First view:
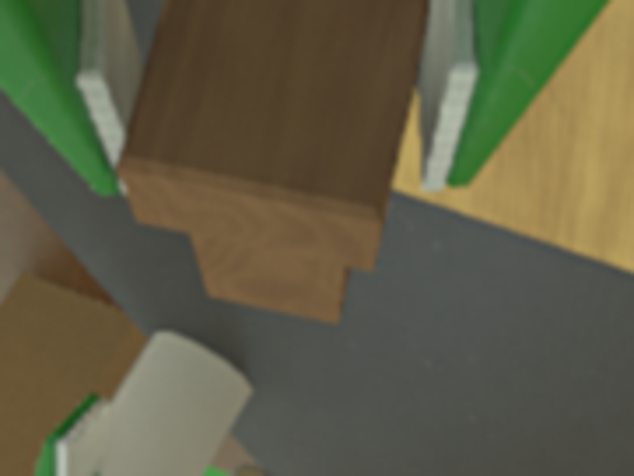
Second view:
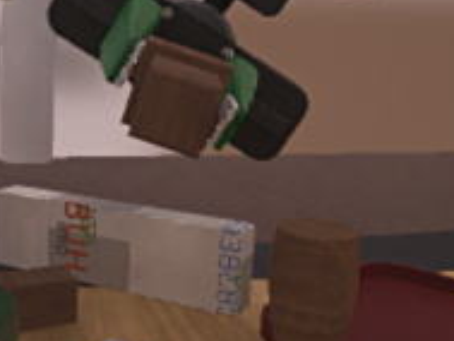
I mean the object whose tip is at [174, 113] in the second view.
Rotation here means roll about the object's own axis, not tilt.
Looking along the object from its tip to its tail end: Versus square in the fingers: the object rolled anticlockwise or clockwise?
Anticlockwise
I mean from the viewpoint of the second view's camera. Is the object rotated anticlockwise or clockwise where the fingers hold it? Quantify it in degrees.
Anticlockwise, 14°
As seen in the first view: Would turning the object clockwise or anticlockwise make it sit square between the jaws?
Anticlockwise
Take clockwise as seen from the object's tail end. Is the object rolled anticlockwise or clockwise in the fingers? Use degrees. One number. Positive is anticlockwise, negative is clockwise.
-14
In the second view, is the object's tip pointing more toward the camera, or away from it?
Toward
